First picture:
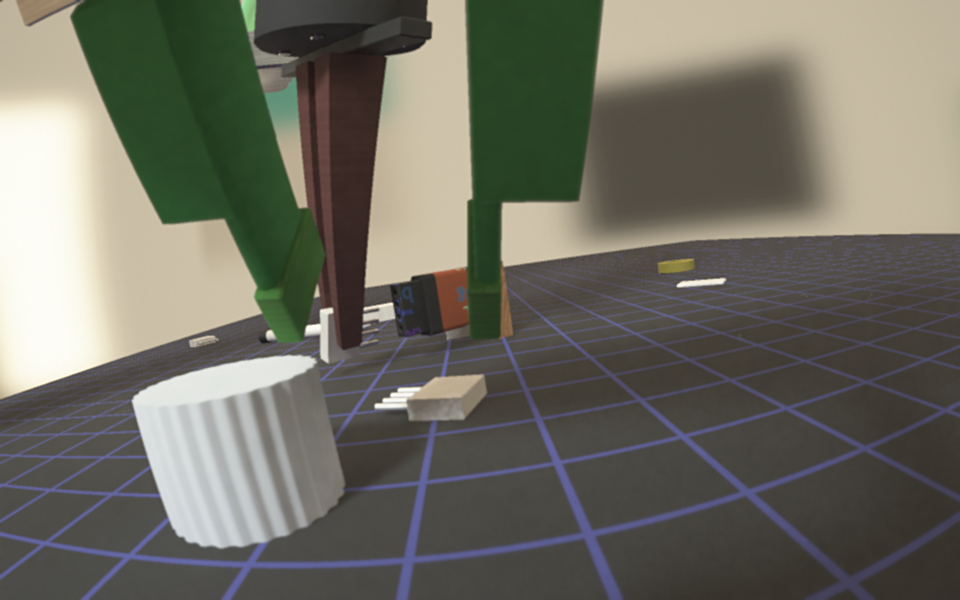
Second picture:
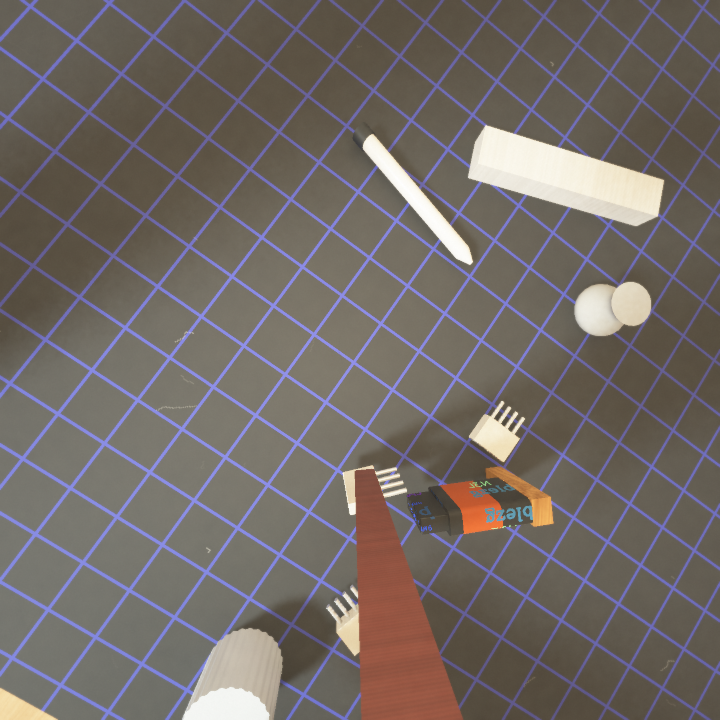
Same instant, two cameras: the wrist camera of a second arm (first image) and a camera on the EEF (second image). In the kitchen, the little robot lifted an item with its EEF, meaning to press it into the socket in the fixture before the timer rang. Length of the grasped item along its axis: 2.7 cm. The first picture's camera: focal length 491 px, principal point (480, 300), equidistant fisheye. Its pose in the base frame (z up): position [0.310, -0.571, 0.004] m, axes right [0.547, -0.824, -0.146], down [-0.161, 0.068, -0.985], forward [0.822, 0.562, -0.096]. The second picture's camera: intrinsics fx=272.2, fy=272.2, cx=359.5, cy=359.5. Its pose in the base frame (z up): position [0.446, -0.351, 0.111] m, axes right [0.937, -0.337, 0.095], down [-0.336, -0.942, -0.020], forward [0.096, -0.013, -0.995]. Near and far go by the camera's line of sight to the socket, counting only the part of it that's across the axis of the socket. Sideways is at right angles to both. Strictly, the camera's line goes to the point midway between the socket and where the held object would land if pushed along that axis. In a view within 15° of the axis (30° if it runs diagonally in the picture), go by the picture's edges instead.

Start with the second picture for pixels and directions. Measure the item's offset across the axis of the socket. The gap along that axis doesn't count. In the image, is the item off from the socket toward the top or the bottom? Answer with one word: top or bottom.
top

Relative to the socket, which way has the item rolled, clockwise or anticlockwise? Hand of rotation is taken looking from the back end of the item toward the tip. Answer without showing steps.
Clockwise
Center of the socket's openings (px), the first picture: (397, 311)
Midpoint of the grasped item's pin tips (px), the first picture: (377, 325)
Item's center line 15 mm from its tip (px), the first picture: (349, 331)
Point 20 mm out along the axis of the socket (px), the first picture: (356, 320)
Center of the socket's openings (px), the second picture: (413, 512)
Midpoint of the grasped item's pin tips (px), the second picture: (401, 478)
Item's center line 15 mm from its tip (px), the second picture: (371, 486)
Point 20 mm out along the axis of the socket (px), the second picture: (371, 519)
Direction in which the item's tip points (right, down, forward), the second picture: [0.98, -0.18, 0.13]
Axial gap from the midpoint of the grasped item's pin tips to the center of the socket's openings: 3.0 mm
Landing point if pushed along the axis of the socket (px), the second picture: (407, 477)
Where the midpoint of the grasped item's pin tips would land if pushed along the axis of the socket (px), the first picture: (383, 324)

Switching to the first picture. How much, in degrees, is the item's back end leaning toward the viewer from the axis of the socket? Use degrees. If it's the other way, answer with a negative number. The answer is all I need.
5

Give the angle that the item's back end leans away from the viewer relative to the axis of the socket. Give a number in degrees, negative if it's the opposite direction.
-5
